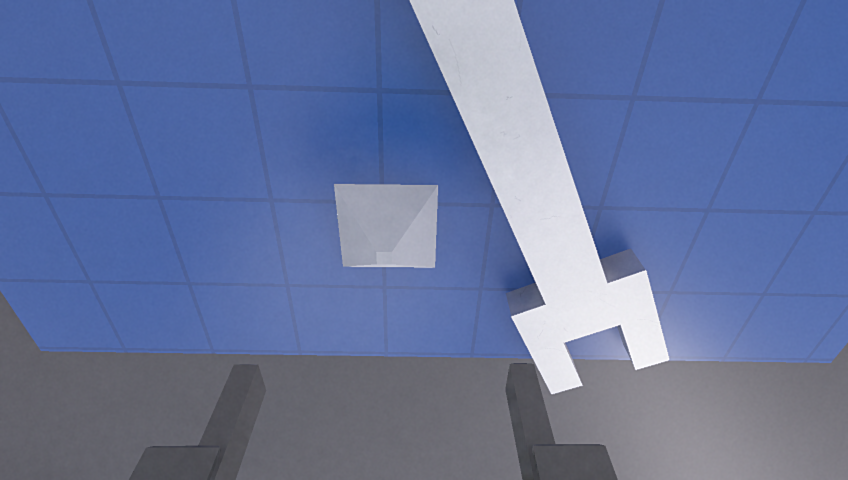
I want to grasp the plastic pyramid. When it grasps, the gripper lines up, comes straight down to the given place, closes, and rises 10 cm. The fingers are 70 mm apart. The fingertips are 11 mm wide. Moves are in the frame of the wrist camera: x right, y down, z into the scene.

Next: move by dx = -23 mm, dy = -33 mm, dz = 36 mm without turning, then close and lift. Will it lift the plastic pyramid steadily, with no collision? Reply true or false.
false
